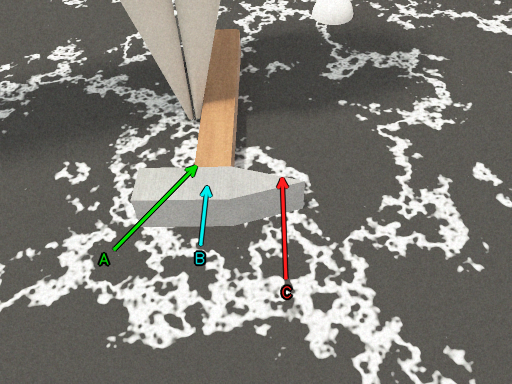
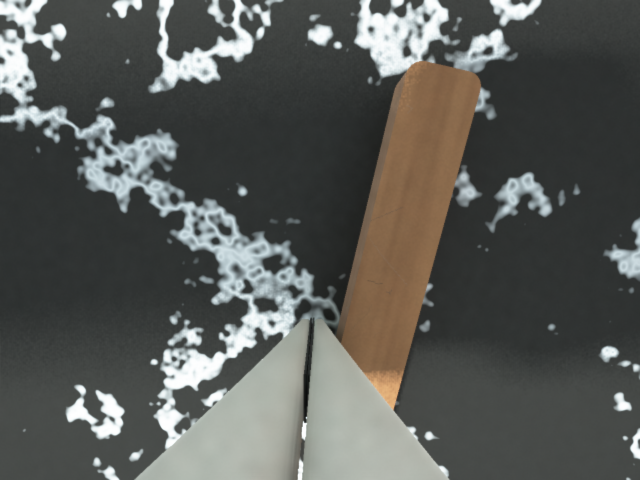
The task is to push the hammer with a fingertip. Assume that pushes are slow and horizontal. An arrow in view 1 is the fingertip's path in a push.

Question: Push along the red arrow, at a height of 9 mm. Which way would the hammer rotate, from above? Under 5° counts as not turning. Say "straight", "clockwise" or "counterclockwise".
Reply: counterclockwise
